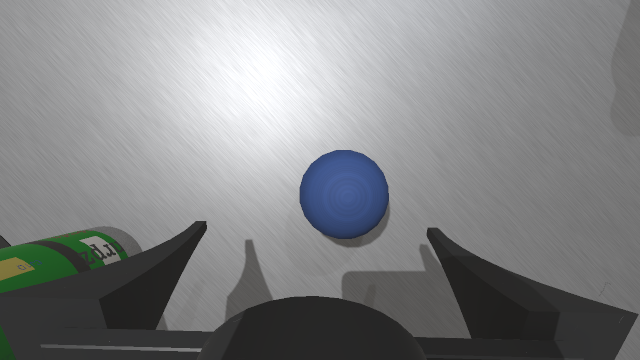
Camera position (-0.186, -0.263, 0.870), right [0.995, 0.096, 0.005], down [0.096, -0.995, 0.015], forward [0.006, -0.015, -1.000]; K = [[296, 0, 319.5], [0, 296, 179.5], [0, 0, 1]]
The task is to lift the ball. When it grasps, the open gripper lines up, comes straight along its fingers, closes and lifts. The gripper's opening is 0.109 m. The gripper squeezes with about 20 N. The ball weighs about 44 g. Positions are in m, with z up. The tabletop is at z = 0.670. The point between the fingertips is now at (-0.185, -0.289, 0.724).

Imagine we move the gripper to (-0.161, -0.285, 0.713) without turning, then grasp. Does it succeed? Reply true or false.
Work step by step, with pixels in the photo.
Open fingertips: (259, 218) and (464, 223)
Their height above the table: 0.043 m
Way in: clear.
The fingers overlap it by 0.005 m from their tips.
They meet a corner or a slope.
That's too steep for friction to hold.
Answer: false

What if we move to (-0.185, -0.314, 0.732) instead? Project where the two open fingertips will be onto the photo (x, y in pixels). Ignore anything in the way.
(195, 282) and (427, 288)

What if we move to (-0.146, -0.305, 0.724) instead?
(280, 265) and (500, 271)

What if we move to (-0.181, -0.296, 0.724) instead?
(212, 241) and (432, 247)

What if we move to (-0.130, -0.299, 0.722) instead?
(314, 254) and (529, 260)
